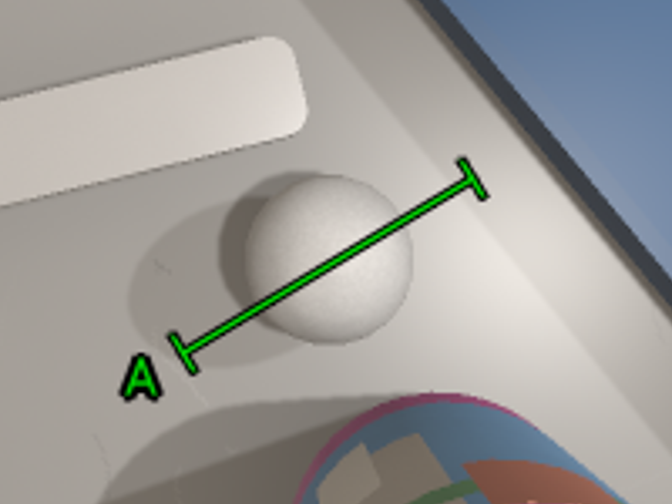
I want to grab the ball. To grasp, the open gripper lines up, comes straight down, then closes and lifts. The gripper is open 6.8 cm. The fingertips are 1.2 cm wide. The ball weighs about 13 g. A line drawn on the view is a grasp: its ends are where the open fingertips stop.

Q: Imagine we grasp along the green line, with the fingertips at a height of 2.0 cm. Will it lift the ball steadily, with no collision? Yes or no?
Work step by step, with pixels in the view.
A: Open fingertips: (183, 353) and (472, 179)
Way in: clear.
The fingers overlap it by 1.4 cm from their tips.
Width at the pads: 3.2 cm
Once gripped, the pads press on it about 10° from head-on.
Weight: about 13 g
Center of mass: (329, 259), 0.1 cm horizontally from the middle of where it's gripped
The pads can hold that.
Answer: Yes
